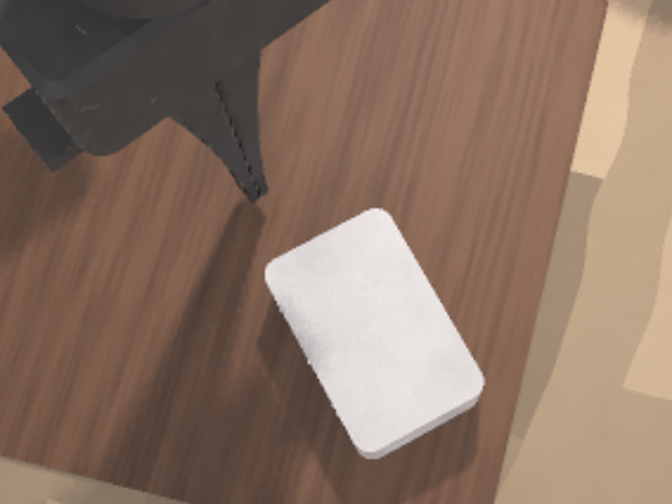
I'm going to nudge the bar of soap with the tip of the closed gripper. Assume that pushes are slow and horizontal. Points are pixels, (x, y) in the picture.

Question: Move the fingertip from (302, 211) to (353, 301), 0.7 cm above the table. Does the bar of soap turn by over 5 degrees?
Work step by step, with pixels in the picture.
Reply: In the picture, it goes mostly down.
The center of mass is at (374, 334).
The push's line passes through the center of mass.
Pushing down, through the center of mass, slides it with almost no turn.
Answer: No
